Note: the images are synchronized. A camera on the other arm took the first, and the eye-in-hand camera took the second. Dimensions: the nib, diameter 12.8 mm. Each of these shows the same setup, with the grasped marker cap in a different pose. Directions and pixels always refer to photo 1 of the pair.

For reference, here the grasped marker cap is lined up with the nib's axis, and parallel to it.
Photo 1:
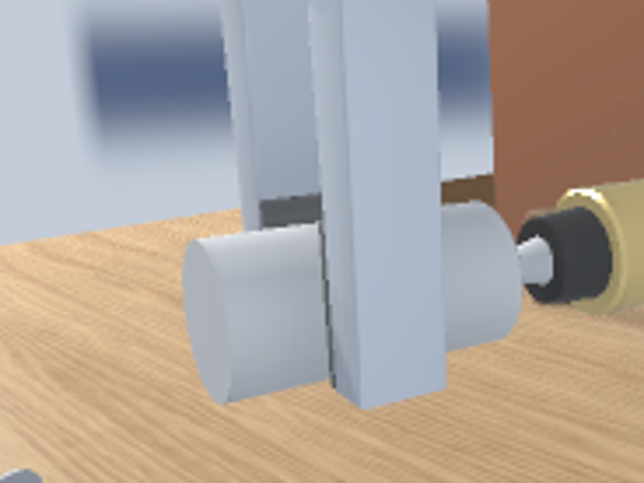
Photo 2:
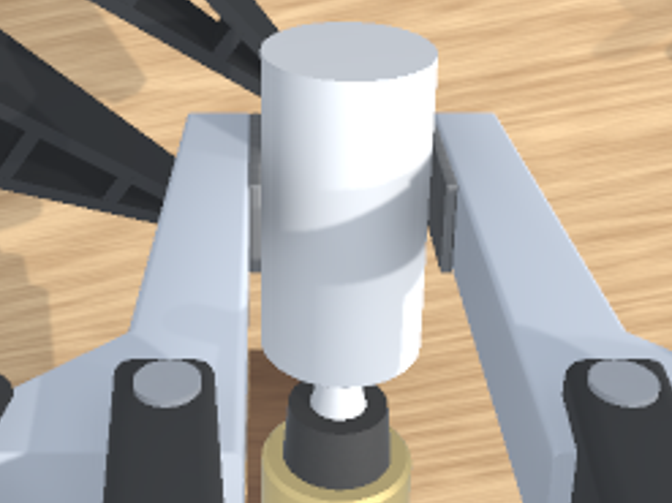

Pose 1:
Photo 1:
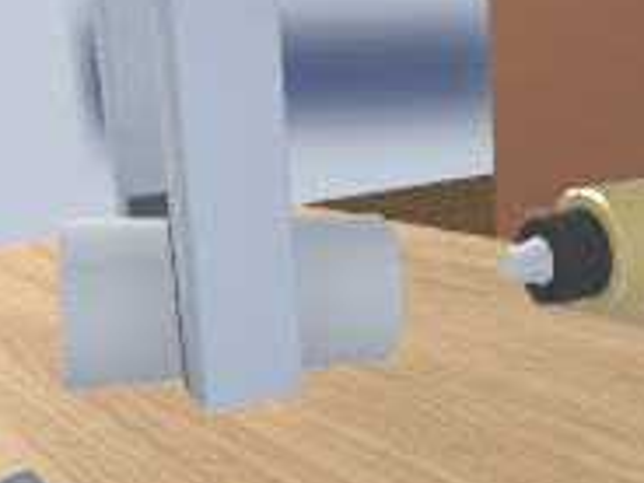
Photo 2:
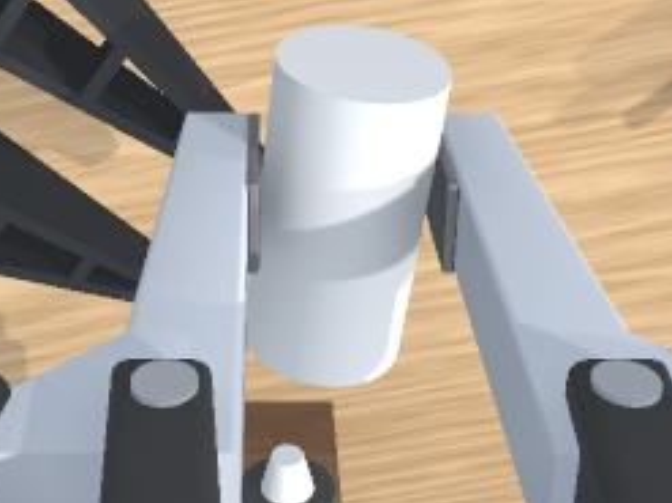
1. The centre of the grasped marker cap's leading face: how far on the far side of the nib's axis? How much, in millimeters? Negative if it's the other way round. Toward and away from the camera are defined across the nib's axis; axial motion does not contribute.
+3.7

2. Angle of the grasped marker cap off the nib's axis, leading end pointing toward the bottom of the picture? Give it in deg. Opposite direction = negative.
+7
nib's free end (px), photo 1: [509, 266]
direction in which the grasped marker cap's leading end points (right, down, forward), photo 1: [0.87, -0.03, 0.48]
